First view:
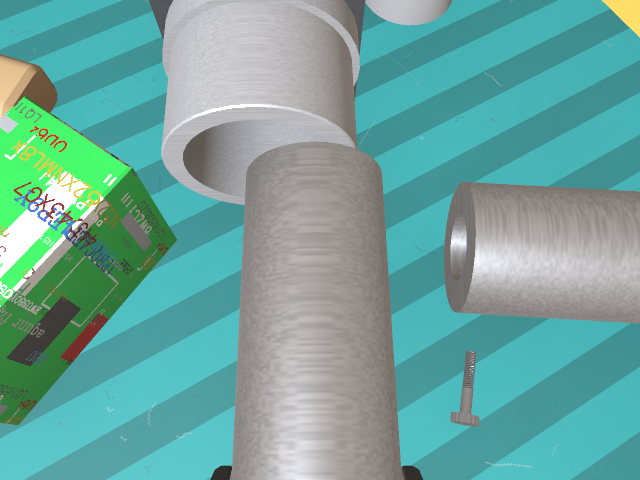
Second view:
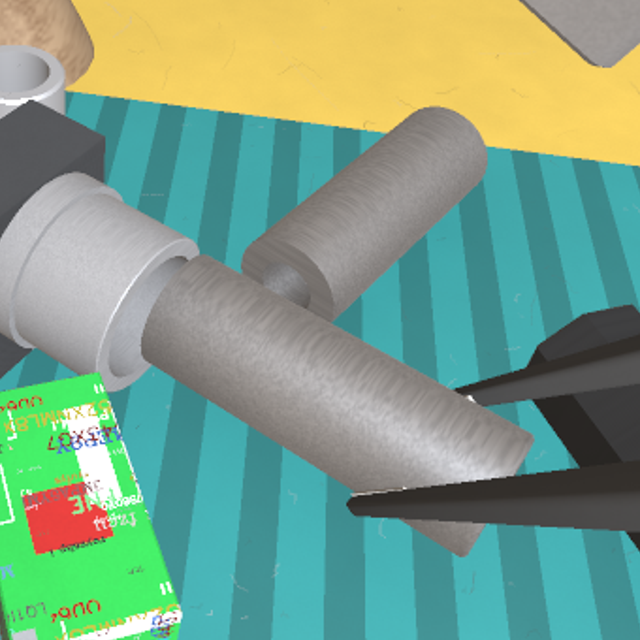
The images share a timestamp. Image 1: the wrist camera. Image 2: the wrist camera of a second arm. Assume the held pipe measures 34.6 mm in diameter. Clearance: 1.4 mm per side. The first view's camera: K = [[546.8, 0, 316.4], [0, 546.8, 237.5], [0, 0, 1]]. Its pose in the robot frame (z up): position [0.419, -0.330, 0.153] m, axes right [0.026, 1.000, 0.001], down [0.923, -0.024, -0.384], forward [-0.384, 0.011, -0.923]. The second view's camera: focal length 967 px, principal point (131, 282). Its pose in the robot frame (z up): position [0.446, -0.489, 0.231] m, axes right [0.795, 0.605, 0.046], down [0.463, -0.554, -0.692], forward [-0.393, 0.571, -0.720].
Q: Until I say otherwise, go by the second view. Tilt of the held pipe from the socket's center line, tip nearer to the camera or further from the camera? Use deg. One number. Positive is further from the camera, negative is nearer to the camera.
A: 1
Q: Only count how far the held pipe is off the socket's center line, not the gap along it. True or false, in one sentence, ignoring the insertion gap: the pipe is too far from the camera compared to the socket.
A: True, it is too far from the camera.
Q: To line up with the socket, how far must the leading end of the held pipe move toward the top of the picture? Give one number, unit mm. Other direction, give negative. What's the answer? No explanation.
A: -5.7
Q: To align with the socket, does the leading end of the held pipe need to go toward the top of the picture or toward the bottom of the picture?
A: down
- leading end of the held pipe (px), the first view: (314, 179)
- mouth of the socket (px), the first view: (261, 164)
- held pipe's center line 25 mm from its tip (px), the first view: (314, 271)
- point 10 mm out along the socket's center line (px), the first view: (260, 201)
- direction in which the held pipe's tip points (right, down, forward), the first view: [-0.01, -0.92, 0.40]
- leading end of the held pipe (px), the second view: (178, 309)
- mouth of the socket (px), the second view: (151, 317)
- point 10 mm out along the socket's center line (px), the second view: (181, 335)
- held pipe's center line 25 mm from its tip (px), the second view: (252, 352)
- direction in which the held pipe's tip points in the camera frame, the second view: [-0.78, -0.46, 0.41]
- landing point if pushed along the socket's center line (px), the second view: (176, 308)
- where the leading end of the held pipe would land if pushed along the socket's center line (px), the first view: (314, 177)
